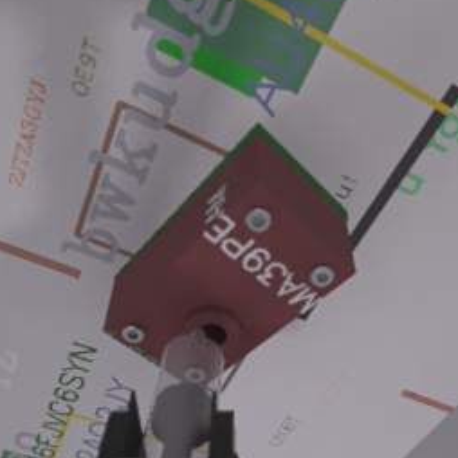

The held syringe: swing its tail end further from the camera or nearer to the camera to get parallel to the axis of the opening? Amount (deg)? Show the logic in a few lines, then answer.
If it were straight, the held syringe would be seen about 42° from end-on
It's seen about 32° from end-on
Its tail end leans 42 - 32 = 10° nearer to the camera, so its tip points further from the camera
Answer: Further, 10 degrees
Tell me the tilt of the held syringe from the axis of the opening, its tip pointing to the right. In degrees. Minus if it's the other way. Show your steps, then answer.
Tip at (198, 334)
30 mm back along its center line: (184, 412)
If it were straight, that would be at (190, 430)
The difference has a component of 6.9 px to the left
At about 4.9 px/mm, that's 6.9 / 4.9 = 1.4 mm
Its tail end leans asin(1.4 / 30) = 3° that way, so its tip points to the right
Answer: 3
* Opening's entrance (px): (211, 335)
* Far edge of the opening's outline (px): (210, 346)
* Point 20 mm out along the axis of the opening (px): (207, 396)
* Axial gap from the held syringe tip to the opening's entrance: 0.4 mm
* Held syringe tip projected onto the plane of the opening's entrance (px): (198, 332)
